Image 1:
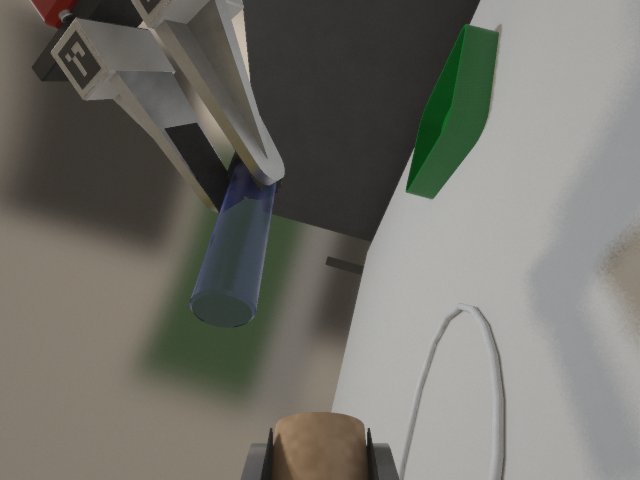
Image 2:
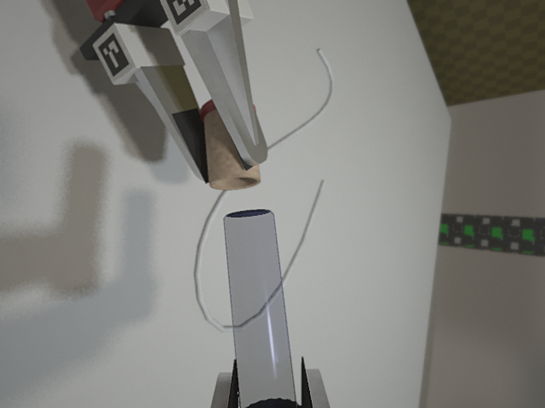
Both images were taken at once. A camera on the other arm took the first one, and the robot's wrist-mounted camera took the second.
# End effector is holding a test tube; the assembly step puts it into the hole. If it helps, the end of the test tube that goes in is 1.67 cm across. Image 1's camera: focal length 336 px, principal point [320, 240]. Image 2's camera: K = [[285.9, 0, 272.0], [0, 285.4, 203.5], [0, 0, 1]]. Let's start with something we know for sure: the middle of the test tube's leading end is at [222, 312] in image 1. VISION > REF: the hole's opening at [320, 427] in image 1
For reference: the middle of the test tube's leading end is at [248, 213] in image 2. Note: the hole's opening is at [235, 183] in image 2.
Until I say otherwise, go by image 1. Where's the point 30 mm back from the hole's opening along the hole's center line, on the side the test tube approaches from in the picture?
[320, 327]
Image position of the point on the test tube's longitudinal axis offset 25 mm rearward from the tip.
[239, 243]
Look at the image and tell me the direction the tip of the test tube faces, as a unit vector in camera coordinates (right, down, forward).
[0.00, 0.70, -0.72]
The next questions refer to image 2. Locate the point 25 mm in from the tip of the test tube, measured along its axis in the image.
[256, 291]
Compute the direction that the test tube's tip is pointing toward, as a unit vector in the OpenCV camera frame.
[-0.12, -0.98, 0.17]
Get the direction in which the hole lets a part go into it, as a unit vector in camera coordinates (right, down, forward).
[-0.12, -0.98, 0.17]
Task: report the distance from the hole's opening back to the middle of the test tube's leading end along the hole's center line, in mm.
19.6
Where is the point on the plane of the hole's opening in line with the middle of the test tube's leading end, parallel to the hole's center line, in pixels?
[242, 157]
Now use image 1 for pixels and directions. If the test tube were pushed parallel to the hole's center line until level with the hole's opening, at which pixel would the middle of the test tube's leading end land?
[203, 390]
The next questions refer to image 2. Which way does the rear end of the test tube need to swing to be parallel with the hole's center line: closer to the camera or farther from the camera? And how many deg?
0.0°
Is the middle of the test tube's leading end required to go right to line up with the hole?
No
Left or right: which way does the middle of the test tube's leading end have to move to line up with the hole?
Left
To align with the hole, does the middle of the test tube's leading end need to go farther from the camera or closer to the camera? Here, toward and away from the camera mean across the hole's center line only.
Farther
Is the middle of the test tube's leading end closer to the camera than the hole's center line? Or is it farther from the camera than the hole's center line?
Closer
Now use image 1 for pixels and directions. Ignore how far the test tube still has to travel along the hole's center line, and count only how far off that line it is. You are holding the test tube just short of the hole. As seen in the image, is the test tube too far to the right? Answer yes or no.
No
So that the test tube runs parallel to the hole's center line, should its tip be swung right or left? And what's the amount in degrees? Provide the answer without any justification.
0.0°
